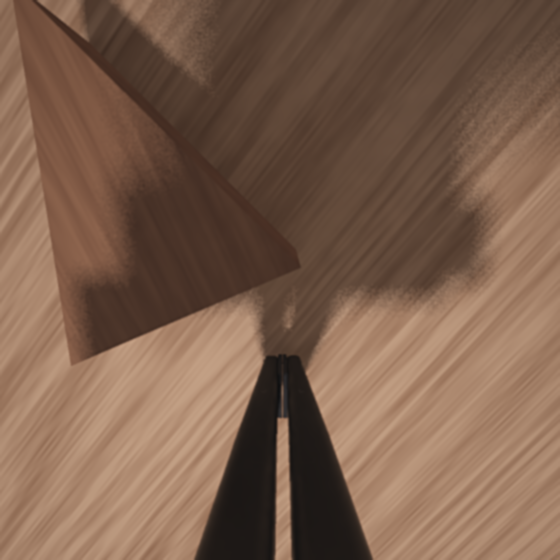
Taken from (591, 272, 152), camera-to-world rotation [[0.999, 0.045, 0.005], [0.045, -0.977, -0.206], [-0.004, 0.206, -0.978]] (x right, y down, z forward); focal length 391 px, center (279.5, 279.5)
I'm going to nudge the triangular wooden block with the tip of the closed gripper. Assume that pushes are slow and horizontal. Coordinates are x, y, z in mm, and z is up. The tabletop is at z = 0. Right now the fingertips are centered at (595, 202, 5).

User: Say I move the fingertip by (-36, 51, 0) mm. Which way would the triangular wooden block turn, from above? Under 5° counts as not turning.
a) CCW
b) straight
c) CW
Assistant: b

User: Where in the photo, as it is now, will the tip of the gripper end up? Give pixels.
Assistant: (193, 246)

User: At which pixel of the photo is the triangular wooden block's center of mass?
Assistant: (154, 214)

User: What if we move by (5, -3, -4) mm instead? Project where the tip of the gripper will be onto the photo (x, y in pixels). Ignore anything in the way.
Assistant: (292, 376)

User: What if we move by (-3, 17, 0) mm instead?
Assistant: (276, 334)

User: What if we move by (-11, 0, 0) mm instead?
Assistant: (255, 373)

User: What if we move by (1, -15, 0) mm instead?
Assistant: (283, 406)

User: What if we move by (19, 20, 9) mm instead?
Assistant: (336, 336)
